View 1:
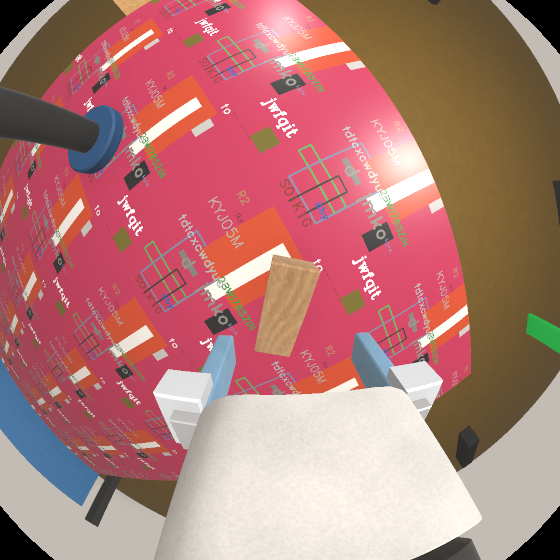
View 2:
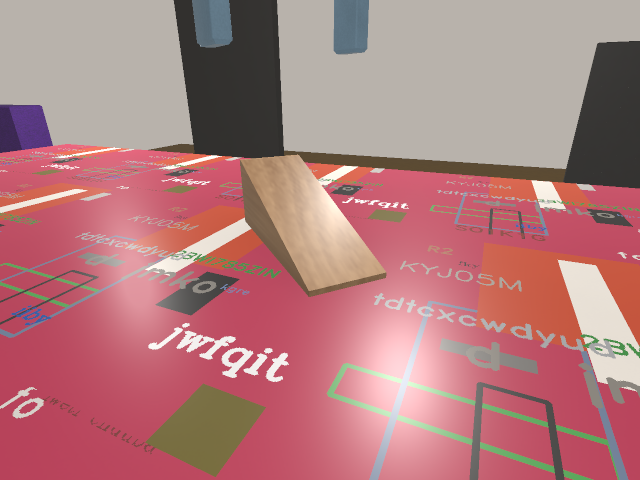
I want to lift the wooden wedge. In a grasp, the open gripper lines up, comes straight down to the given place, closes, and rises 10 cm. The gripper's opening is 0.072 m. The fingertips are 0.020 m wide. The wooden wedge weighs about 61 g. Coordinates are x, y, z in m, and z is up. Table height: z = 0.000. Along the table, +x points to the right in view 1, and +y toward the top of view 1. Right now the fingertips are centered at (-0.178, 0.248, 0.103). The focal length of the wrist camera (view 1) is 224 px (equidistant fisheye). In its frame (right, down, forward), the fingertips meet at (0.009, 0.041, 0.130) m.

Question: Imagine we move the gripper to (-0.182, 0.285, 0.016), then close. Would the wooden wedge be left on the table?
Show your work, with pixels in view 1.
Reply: Open fingertips: (245, 263) and (322, 262)
Their height above the table: 0.016 m
Way in: clear.
The fingers overlap it by 0.026 m from their tips.
Width at the pads: 0.040 m
Once gripped, the pads press on it head-on.
Weight: about 61 g
Center of mass: (285, 299), 0.036 m horizontally from the middle of where it's gripped
The pads can hold that.
Answer: No

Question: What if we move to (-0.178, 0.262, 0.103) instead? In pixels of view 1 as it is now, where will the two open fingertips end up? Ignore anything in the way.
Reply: (233, 328) and (355, 326)

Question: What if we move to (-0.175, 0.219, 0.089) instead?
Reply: (245, 371) and (343, 369)
